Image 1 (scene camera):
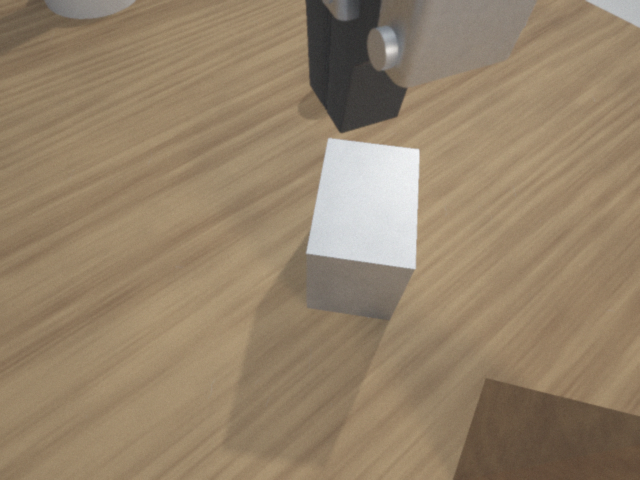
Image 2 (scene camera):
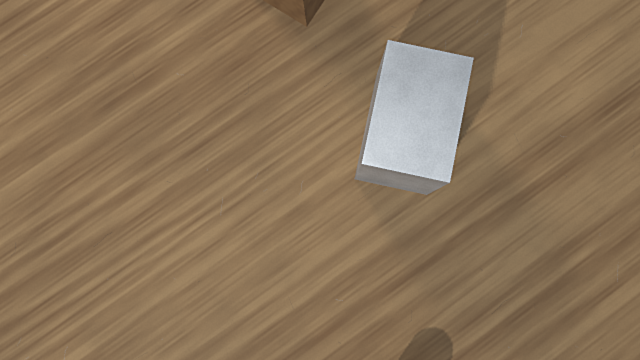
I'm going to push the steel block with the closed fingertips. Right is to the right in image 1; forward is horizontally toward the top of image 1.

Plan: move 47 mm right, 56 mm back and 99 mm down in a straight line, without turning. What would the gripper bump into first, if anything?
Nothing
